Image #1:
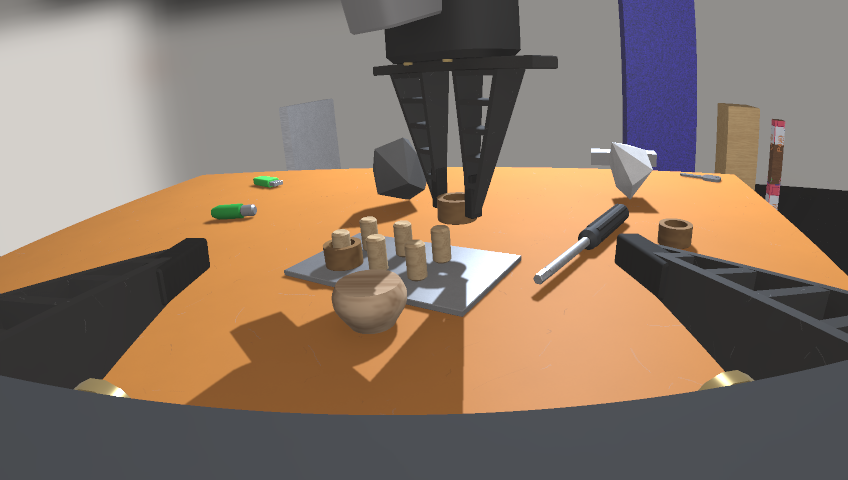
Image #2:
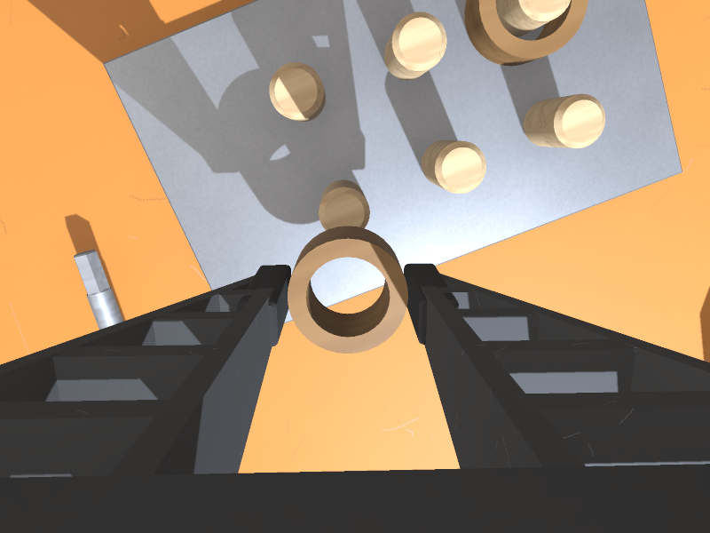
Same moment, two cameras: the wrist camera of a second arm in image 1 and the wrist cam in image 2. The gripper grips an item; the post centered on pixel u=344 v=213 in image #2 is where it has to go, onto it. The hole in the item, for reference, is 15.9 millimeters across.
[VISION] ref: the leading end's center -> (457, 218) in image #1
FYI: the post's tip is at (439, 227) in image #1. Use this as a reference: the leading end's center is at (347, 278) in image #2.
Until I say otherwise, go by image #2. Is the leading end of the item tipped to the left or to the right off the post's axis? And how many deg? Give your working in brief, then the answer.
Leading end at (347, 278)
10 mm back along its center line: (347, 292)
If it were straight, that would be at (348, 292)
The difference has a component of 0.9 px to the left
At about 5.14 px/mm, that's 0.9 / 5.14 = 0.2 mm
Its rear end leans asin(0.2 / 10) = 1° that way, so its leading end points to the right
=> Right, 1°

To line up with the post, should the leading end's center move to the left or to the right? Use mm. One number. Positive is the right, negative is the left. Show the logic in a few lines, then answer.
Leading end at (347, 278), post at (344, 213)
Gap along the axis ≈ 1.4 mm
Pushed straight on, it lands at (347, 276)
Its miss has a component of 2.8 px to the right
Scale that way ≈ 4.71 px/mm
Offset = 2.8 / 4.71 = 0.6 mm
=> -0.6

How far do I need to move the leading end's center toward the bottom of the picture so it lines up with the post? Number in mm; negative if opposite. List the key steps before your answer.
Leading end at (347, 278), post at (344, 213)
Gap along the axis ≈ 1.4 mm
Pushed straight on, it lands at (347, 276)
Its miss has a component of 63.1 px toward the bottom of the picture
Scale that way ≈ 4.62 px/mm
Offset = 63.1 / 4.62 = 13.7 mm
=> -13.7
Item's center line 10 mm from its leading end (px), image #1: (456, 202)
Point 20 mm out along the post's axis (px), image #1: (437, 192)
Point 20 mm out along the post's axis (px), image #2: (346, 230)
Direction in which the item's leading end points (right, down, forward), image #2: [-0.03, -0.26, 0.96]
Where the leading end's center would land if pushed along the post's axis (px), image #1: (457, 221)
